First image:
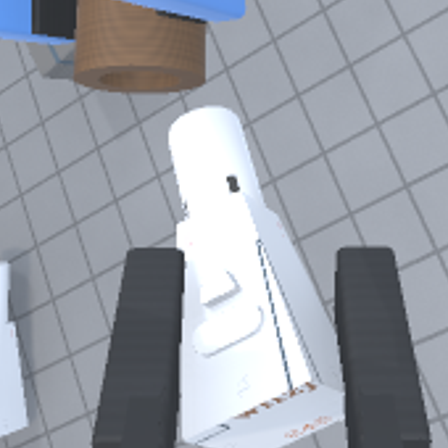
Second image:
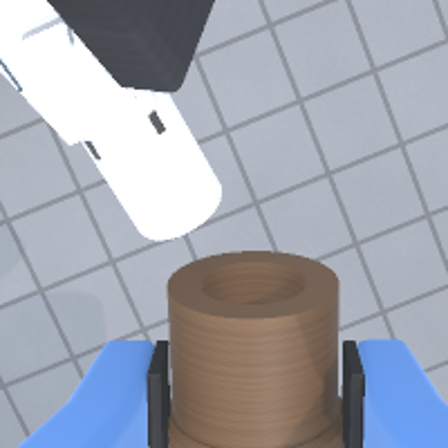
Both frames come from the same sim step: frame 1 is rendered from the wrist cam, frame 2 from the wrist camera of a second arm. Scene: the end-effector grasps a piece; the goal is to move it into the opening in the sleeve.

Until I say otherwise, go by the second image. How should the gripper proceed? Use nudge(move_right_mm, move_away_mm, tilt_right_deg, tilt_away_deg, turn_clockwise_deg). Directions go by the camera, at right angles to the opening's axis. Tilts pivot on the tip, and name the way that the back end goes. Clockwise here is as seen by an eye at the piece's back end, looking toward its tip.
nudge(10.4, -6.8, 24, 14, 0)
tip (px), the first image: [203, 127]
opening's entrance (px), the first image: [139, 80]
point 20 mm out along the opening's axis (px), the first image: [136, 185]
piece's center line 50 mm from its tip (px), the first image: [272, 389]
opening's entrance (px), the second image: [253, 282]
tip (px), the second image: [181, 210]
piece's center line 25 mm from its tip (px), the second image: [99, 74]
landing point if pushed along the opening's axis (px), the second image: [183, 267]
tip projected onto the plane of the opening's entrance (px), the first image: [203, 80]
